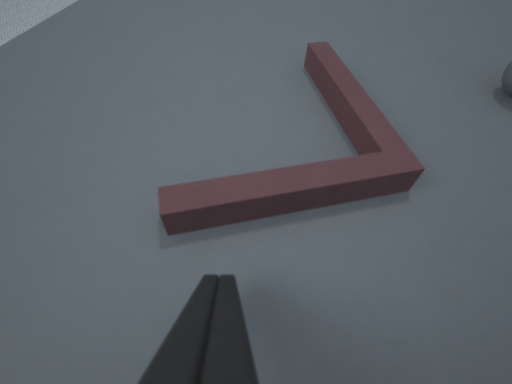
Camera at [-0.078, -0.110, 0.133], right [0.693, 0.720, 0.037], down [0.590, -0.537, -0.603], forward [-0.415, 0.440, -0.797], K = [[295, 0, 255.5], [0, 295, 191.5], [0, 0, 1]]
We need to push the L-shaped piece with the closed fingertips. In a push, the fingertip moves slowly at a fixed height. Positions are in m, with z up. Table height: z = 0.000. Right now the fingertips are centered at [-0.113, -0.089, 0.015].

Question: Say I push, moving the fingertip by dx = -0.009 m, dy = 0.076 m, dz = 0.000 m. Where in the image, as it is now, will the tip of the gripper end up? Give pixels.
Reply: [320, 179]

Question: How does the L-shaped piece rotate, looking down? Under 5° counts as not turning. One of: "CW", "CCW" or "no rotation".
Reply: no rotation

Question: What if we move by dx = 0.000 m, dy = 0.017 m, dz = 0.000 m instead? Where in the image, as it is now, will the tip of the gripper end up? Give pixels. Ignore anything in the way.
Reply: [251, 263]

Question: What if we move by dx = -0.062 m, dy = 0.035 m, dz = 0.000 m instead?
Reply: [195, 162]
